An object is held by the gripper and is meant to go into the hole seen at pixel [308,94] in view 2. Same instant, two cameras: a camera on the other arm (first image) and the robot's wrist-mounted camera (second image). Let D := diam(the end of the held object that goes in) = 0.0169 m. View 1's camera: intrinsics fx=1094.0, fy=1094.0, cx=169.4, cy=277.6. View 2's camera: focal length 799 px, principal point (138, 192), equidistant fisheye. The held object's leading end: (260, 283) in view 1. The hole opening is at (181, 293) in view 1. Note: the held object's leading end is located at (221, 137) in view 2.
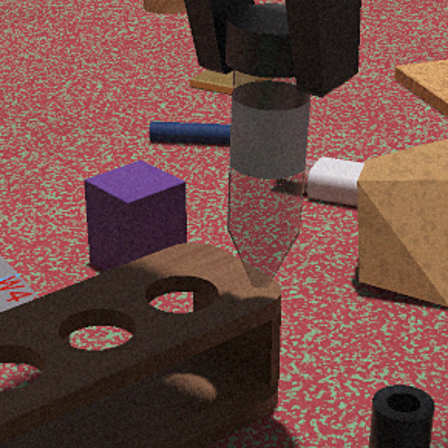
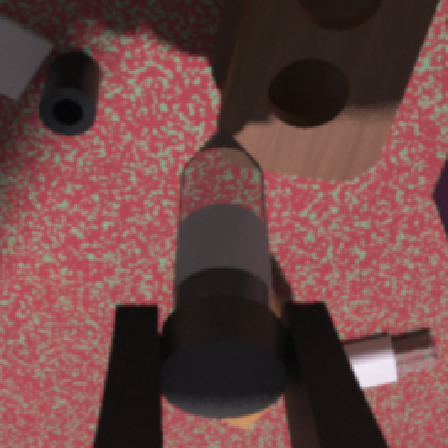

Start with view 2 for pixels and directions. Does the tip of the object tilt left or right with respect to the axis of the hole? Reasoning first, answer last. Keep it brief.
Tip at (221, 137)
50 mm back along its center line: (222, 312)
If it were straight, that would be at (235, 312)
The difference has a component of 12.8 px left
At about 5.96 px/mm, that's 12.8 / 5.96 = 2.1 mm
Its rear end leans asin(2.1 / 50) = 2° that way, so its tip points right
=> Right

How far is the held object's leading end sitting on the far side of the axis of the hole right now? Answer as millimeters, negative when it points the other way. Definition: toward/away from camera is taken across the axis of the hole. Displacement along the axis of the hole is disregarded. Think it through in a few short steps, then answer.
View 2: tip at (221, 137), hole at (308, 94)
View 1: tip at (260, 283), hole at (181, 293)
Let g be the gap along the axis, d the offset away from view 2's camera, and s the offset to the right in view 2
s ≈ -20.2 mm
In view 2 it looks 4.3 mm out along the axis: 0.56 g + 0.83 d + 0.09 s = 4.3
In view 1 it looks 1.9 mm out along the axis: 0.86 g + 0.44 d + 0.26 s = 1.9
Solving: g = 6.9 mm, d = 2.7 mm
=> 2.7
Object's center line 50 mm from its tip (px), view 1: (271, 85)
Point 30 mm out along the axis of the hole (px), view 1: (179, 183)
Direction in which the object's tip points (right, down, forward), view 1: [-0.01, 0.85, 0.52]
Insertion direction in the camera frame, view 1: [0.03, 0.87, 0.50]
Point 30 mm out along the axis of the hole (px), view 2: (330, 180)
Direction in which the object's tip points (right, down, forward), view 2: [0.08, -0.64, 0.77]
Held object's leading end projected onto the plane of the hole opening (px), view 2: (220, 119)
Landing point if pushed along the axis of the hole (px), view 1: (259, 308)

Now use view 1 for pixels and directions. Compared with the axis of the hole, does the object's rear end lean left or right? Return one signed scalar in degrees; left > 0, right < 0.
-2

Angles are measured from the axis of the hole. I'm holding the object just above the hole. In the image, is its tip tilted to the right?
No
